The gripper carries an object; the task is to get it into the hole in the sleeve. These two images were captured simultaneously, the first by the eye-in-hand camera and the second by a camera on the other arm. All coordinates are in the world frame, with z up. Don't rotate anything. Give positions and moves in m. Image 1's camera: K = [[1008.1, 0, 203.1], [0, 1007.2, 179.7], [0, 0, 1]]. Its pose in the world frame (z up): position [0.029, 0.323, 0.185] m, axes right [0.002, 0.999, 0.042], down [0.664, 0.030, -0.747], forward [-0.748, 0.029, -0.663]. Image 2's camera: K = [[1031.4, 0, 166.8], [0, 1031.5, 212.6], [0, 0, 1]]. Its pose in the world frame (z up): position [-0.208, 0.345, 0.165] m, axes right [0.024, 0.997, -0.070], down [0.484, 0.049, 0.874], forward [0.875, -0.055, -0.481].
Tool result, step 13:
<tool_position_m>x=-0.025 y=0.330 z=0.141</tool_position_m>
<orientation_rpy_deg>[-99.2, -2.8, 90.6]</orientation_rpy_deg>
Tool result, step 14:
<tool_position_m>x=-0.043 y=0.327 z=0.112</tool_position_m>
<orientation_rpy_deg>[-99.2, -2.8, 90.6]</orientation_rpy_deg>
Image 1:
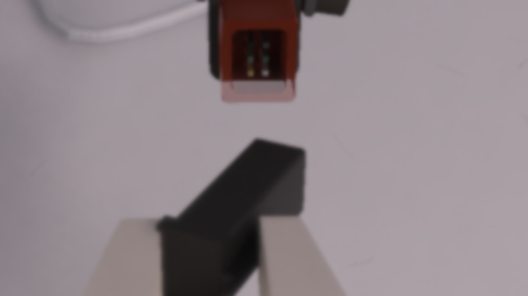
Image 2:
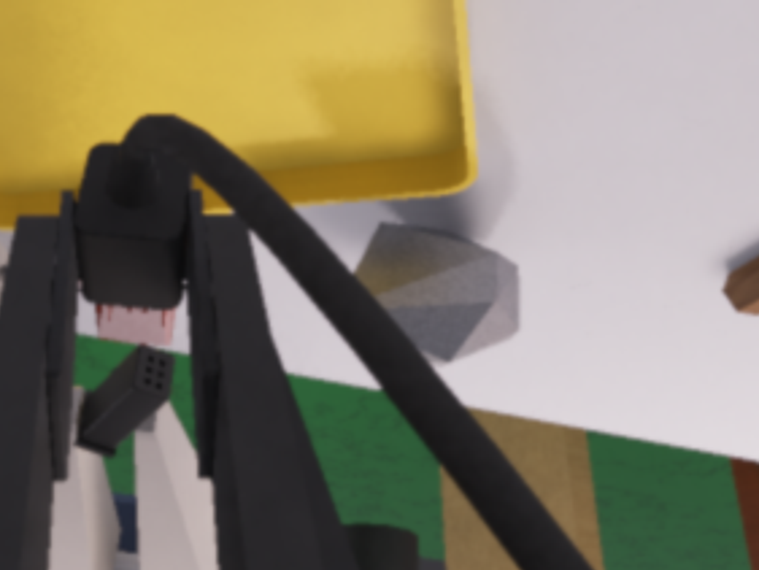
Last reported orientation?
[-99.2, -2.8, 90.6]
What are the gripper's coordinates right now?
x=-0.043 y=0.327 z=0.112
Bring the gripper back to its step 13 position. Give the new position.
x=-0.025 y=0.330 z=0.141
